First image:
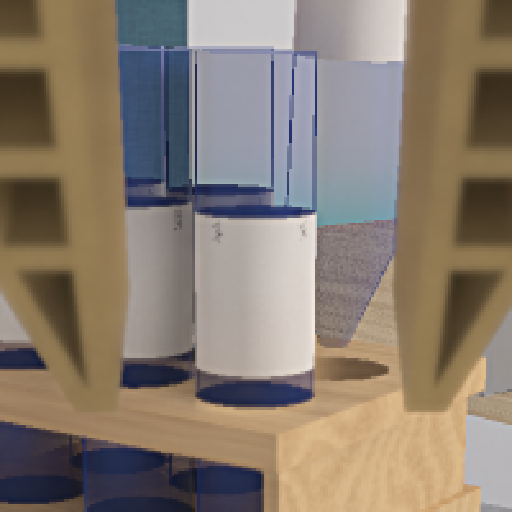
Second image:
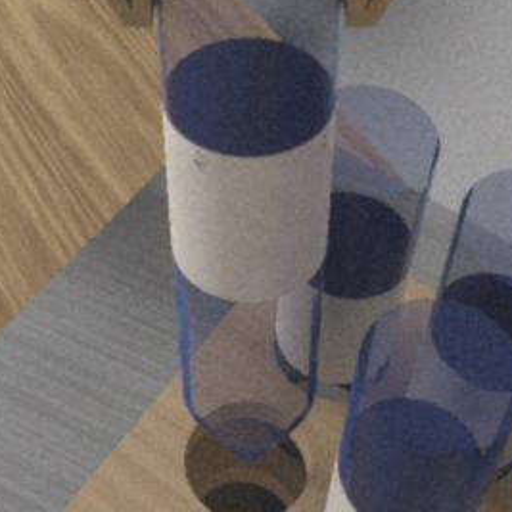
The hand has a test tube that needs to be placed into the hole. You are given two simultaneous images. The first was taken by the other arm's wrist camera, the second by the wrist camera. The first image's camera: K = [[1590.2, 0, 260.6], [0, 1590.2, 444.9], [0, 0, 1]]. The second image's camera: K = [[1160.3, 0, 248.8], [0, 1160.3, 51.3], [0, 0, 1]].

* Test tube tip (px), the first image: (333, 344)
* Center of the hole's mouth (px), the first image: (333, 368)
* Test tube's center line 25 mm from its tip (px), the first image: (341, 208)
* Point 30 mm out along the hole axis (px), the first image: (336, 204)
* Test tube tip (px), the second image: (249, 447)
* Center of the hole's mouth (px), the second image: (247, 459)
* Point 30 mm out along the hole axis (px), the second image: (255, 367)
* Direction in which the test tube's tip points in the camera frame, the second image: [0.00, 0.75, 0.66]
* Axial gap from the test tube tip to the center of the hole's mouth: 4.5 mm
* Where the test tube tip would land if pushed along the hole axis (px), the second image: (248, 459)
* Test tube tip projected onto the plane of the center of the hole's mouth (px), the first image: (333, 368)
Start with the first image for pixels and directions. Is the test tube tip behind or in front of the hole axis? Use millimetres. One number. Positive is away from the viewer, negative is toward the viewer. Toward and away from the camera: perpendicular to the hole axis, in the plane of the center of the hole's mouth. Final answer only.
0.0
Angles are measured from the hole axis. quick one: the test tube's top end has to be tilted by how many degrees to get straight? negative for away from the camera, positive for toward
-4°
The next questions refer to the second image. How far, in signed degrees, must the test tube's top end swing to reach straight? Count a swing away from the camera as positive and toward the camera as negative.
-4°
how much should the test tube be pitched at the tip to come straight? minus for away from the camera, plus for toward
-4°
